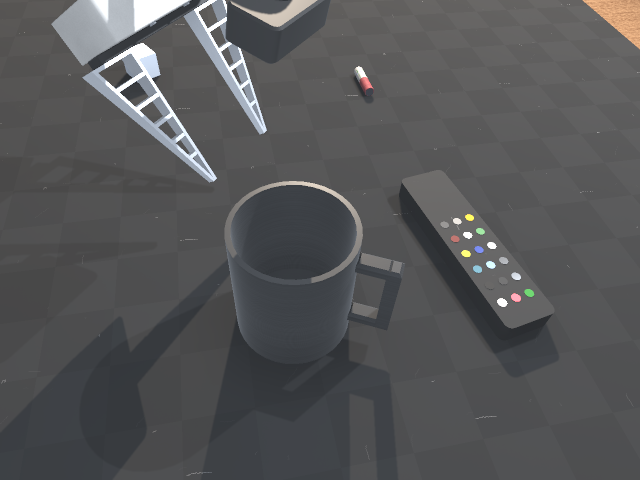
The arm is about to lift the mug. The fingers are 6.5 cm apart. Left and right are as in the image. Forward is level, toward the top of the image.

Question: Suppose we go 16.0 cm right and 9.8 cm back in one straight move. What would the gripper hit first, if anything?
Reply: The mug
